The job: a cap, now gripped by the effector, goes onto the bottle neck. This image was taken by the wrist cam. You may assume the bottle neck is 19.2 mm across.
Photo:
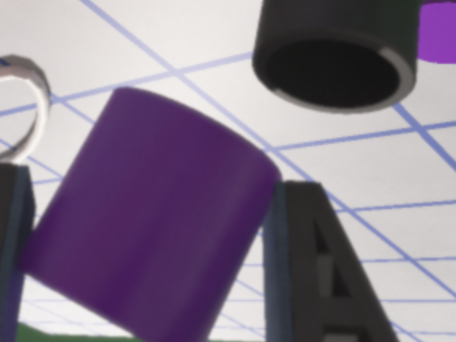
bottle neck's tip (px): (331, 76)
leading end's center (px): (196, 135)
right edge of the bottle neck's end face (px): (414, 90)
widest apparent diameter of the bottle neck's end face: 167 px
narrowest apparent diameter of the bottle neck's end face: 83 px
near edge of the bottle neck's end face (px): (345, 32)
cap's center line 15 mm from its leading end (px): (139, 244)
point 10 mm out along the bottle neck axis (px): (322, 153)
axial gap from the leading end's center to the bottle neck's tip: 6.5 mm
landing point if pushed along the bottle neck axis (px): (206, 90)
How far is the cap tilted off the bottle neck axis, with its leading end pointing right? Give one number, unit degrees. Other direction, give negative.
16.1
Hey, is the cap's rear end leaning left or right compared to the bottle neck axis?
left
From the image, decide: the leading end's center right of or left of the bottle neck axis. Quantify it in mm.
14.8 mm left
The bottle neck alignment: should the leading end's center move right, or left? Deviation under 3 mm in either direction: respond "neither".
right
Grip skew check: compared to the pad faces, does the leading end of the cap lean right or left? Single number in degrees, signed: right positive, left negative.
24.4
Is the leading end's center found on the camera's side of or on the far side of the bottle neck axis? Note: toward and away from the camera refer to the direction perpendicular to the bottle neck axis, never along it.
far side
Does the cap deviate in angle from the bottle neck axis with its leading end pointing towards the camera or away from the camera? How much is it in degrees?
10.4° towards
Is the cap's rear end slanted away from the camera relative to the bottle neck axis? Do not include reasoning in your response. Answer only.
yes
